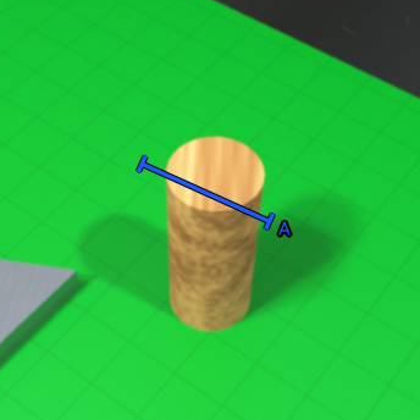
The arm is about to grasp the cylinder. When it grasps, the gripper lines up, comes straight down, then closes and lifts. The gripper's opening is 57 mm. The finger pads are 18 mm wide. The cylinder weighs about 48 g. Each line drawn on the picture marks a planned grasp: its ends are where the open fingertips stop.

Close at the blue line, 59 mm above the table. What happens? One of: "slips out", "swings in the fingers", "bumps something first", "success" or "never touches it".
success
